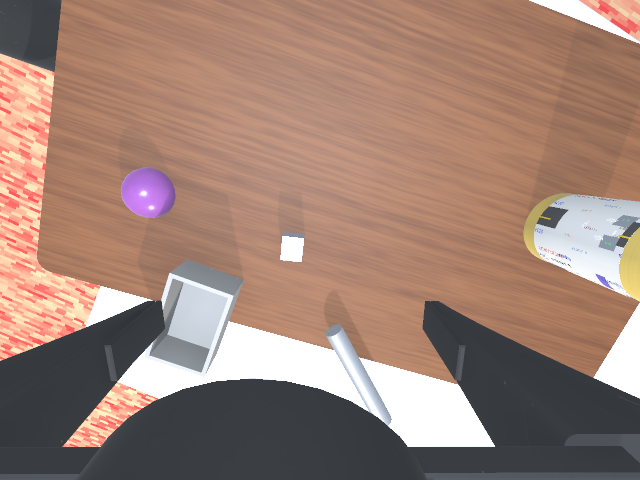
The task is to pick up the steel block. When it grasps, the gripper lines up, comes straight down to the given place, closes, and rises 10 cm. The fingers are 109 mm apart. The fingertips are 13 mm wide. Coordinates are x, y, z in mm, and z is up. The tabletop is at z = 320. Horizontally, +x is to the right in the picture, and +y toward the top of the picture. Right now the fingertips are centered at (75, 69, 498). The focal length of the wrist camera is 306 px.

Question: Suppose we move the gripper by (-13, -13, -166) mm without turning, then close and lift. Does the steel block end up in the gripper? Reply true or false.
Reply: true
